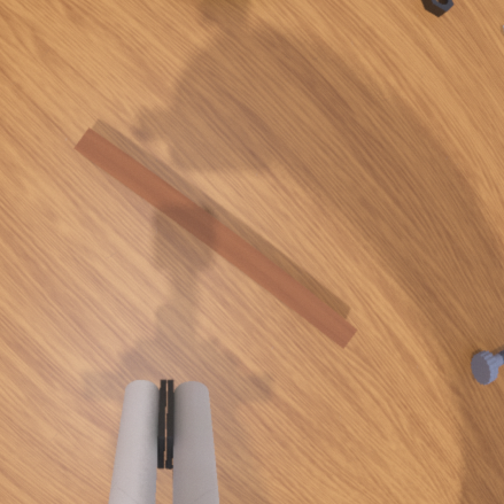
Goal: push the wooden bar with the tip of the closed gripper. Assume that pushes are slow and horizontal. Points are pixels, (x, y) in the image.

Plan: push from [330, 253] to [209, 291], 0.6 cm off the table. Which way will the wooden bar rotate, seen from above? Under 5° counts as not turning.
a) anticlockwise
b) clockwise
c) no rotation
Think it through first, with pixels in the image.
In the image, it goes mostly left.
The center of mass is at [223, 241].
The push's line passes below the center of mass.
Pushing left, below the center of mass, turns it clockwise.
Answer: b
